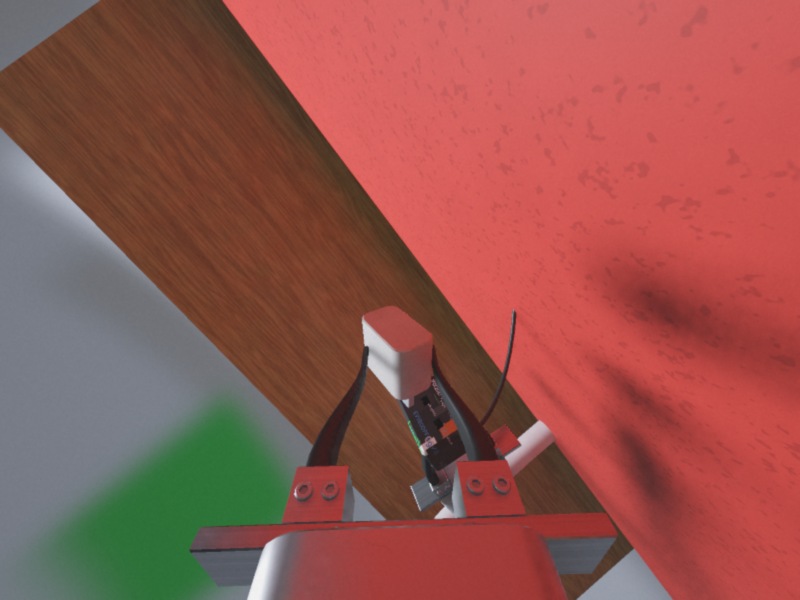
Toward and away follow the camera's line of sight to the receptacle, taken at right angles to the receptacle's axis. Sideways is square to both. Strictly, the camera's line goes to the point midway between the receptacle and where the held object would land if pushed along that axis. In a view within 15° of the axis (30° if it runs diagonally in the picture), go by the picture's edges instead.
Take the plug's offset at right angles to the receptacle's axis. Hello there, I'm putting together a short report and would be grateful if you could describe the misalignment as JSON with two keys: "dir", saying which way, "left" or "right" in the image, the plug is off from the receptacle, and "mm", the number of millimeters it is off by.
{"dir": "left", "mm": 10.8}
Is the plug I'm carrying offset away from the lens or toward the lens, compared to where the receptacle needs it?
It's offset toward the lens.
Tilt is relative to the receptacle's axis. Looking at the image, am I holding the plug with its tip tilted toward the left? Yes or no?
Yes
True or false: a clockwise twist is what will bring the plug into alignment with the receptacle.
True
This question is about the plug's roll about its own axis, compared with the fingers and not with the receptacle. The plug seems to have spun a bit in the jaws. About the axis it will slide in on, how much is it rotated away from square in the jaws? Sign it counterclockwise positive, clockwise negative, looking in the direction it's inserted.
32°
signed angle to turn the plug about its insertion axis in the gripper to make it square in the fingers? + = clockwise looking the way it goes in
+32°
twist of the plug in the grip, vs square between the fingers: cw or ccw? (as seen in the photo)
ccw
